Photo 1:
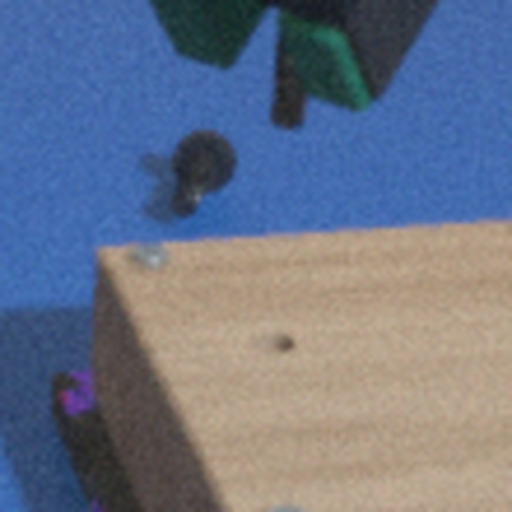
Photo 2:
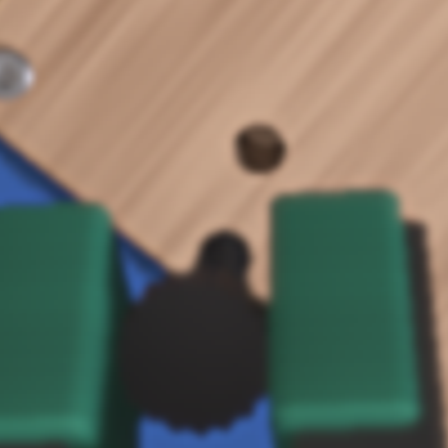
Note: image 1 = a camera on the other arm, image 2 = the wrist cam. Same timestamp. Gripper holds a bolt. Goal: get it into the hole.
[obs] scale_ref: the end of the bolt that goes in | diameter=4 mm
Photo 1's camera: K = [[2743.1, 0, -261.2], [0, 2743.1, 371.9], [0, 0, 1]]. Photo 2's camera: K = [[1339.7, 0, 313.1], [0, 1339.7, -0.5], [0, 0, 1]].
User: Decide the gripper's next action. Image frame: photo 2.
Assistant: It's lined up and straight, so push it straight in.

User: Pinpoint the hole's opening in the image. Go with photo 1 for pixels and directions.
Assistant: [272, 342]

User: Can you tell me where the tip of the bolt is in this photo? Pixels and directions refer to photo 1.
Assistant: [287, 122]

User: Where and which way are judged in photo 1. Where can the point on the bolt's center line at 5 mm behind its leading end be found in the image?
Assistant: [290, 81]

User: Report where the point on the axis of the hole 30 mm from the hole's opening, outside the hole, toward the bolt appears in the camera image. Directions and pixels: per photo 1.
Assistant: [292, 103]

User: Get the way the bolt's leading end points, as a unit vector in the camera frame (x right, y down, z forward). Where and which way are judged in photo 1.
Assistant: [0.02, 0.87, 0.48]

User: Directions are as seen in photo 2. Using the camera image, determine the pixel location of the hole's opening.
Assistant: [259, 149]

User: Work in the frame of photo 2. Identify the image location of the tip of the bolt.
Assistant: [225, 254]

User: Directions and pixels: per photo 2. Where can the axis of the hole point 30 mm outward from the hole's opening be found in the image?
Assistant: [228, 266]

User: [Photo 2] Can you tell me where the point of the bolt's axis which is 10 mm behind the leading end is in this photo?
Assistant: [209, 308]

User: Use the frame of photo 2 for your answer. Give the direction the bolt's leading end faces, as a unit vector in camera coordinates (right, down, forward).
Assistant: [0.03, -0.16, 0.99]

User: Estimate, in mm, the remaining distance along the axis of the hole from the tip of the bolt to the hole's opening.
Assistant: 27.5 mm

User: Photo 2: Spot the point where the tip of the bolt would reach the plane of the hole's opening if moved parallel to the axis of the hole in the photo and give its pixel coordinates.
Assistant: [254, 149]

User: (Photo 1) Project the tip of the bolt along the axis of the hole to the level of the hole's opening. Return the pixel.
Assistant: [269, 340]
